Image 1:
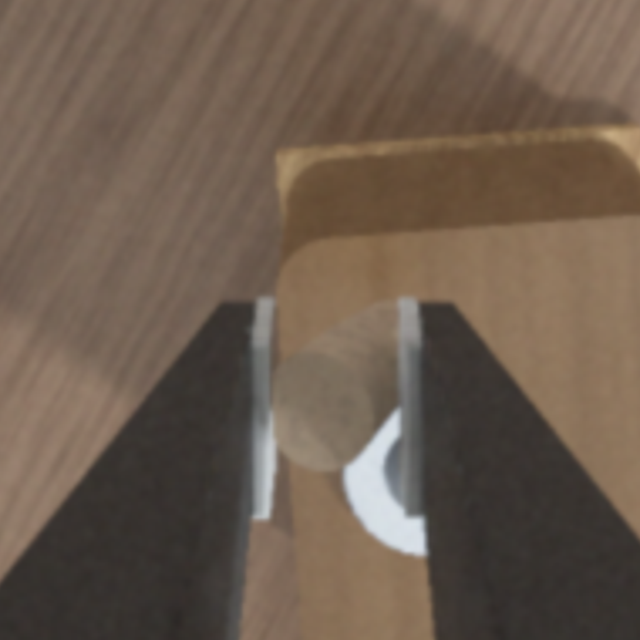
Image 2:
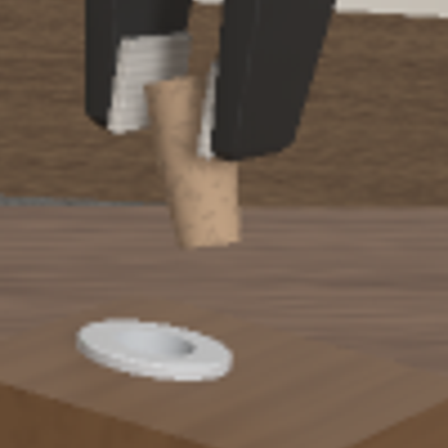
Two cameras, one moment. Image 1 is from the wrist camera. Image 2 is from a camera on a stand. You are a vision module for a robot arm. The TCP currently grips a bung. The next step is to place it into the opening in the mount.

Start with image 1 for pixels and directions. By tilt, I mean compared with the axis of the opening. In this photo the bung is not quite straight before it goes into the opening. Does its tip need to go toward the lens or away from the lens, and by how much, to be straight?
Toward the lens, 5°

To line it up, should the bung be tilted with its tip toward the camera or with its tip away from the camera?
Tilt it 5° with its tip toward the camera.

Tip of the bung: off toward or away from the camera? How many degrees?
Away, 5°

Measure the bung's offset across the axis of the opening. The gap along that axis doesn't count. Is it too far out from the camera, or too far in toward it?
Too far in toward the camera, 21.2 mm.

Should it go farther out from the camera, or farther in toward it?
Farther out from the camera, 21.2 mm.

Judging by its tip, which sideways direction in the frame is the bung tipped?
Right

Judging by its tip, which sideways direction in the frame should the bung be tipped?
Left

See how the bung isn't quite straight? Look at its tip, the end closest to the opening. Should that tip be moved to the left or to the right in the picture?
Left

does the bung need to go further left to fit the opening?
no

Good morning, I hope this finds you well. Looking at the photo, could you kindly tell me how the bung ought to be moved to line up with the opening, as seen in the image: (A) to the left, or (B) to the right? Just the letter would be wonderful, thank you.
B

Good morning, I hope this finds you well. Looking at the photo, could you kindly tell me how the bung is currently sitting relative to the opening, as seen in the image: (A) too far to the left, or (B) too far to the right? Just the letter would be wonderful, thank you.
A
